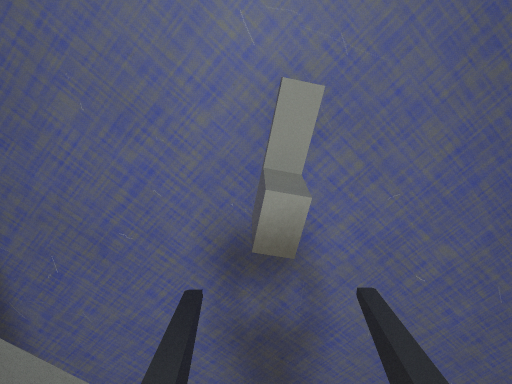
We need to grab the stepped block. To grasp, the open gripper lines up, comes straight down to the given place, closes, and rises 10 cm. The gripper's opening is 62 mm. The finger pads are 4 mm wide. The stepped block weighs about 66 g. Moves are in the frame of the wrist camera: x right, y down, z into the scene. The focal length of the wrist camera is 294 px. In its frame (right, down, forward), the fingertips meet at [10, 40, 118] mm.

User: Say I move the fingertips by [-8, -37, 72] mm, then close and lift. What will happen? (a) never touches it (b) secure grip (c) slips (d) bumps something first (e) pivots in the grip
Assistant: b
